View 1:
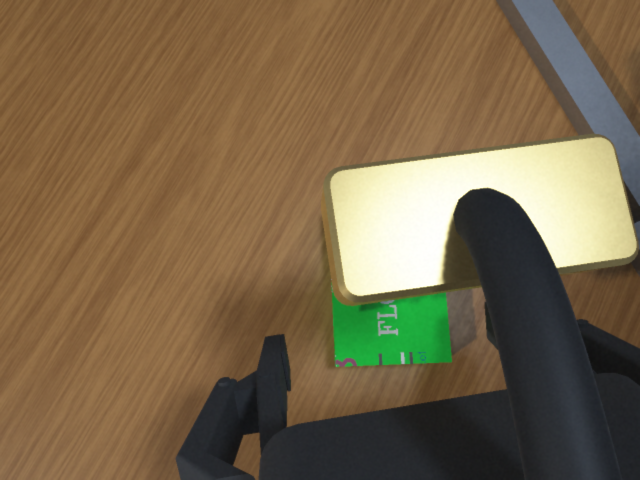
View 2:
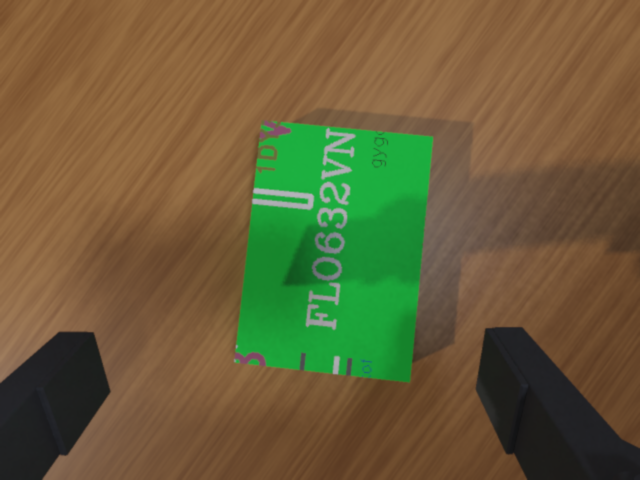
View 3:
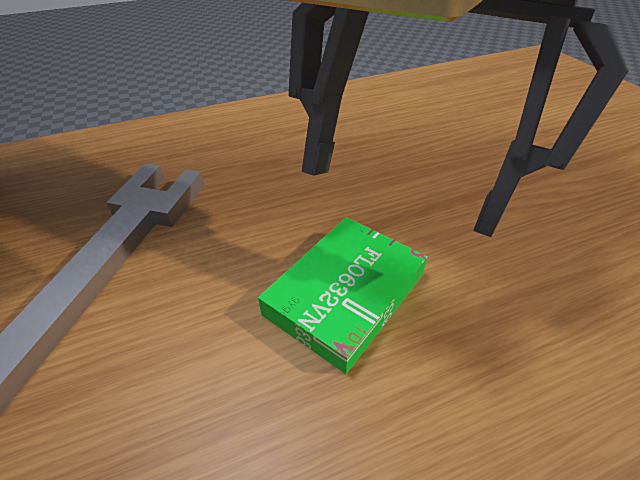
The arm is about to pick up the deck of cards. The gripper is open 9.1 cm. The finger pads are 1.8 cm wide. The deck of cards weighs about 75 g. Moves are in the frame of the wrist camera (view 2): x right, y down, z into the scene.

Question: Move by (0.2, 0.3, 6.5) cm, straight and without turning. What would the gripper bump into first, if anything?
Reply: The table

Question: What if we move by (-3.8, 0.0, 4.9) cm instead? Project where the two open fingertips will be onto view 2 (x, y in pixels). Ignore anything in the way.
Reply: (73, 321) and (320, 318)
